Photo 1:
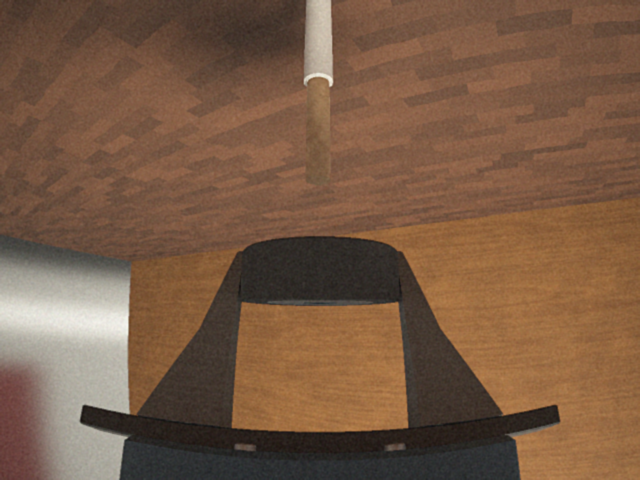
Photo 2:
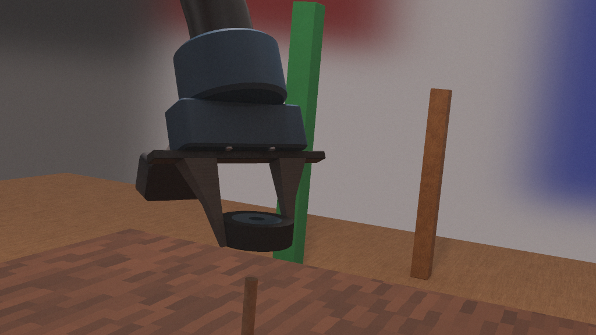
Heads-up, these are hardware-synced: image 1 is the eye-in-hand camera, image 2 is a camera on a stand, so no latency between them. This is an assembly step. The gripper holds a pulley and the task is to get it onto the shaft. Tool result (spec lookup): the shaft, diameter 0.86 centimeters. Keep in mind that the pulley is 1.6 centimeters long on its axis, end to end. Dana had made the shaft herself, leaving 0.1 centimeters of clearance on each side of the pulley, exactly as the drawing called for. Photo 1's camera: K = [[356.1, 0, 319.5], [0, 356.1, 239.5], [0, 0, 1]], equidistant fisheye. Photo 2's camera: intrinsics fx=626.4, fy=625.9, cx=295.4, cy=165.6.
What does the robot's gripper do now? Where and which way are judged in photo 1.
It's lined up and straight, so push it straight on.

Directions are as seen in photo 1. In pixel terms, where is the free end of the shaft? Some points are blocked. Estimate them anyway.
[318, 180]

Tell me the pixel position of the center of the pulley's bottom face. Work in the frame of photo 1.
[320, 253]

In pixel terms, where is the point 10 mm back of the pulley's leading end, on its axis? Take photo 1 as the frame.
[319, 284]

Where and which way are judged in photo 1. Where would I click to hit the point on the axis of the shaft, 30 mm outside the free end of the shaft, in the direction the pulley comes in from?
[317, 268]

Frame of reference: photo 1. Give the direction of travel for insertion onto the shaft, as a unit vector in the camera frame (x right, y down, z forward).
[0.00, -0.98, 0.22]

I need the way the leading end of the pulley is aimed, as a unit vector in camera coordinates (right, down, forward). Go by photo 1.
[0.00, -0.98, 0.22]

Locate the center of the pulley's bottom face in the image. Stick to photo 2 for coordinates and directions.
[255, 242]

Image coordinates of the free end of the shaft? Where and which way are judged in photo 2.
[251, 278]

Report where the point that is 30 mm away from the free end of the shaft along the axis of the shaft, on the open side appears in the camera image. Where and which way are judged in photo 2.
[254, 235]

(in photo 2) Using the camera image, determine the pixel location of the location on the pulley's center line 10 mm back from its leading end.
[256, 227]

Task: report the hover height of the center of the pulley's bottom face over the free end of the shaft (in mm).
25.1

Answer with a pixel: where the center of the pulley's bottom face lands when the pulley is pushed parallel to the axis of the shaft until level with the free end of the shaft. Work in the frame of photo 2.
[252, 278]

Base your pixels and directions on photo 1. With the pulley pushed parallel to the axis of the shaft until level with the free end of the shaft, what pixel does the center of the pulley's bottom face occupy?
[320, 180]
